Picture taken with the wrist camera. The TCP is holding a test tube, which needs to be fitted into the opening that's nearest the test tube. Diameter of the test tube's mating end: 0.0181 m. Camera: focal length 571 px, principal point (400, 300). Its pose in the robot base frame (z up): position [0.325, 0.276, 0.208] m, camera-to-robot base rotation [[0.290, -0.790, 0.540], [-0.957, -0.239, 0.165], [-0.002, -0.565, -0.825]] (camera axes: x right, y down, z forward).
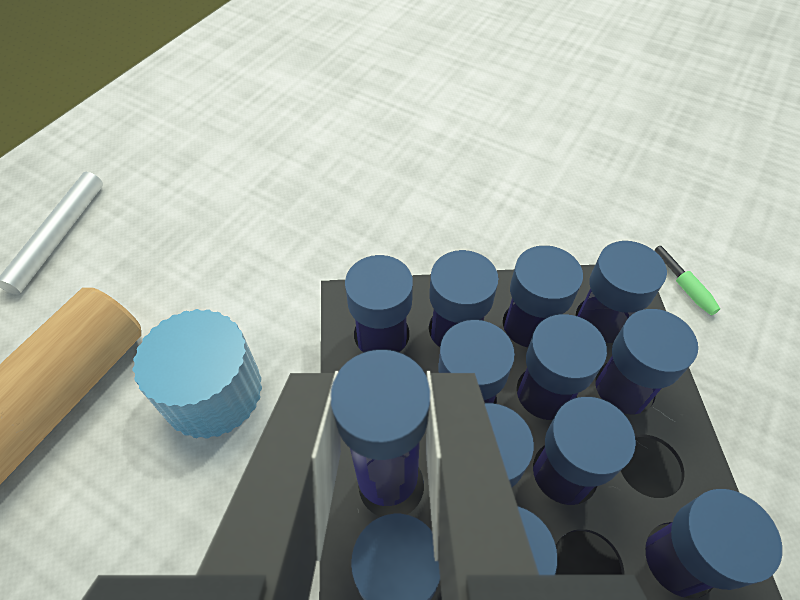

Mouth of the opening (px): (391, 484)
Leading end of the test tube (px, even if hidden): (387, 476)
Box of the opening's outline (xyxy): [358, 452, 424, 518]
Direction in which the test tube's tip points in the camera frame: [0.01, 0.56, 0.83]
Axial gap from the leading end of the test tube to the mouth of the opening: 8.2 mm
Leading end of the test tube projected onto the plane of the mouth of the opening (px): (388, 484)
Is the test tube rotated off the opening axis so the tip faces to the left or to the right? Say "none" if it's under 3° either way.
none
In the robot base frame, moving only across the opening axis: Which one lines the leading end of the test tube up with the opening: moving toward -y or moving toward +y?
-y
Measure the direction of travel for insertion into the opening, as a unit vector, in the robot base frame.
[0.00, 0.00, -1.00]
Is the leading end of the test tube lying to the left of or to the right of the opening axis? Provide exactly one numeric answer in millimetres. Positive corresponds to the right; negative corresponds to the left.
-1.0
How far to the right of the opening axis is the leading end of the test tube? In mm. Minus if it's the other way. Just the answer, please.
-1.0
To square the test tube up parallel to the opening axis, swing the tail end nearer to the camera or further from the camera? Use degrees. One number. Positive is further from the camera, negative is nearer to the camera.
0
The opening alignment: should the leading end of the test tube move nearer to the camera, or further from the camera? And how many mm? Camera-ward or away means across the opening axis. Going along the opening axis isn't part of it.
0.2 mm nearer
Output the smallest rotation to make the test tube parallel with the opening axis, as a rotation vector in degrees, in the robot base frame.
[0, 0, 0]
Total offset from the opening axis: 1.0 mm
